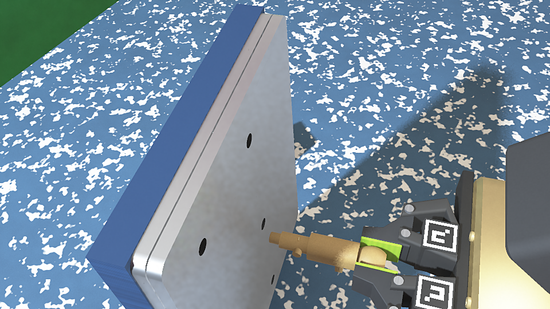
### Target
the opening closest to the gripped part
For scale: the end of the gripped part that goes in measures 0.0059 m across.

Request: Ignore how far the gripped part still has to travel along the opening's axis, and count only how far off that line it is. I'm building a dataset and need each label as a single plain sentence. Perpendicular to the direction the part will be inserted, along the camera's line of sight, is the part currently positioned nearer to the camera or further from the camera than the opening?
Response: It is positioned nearer to the camera.
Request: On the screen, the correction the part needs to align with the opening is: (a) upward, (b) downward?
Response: (a) upward
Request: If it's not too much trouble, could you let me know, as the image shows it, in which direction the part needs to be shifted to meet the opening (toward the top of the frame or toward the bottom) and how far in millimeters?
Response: Toward the top of the frame, 6 mm
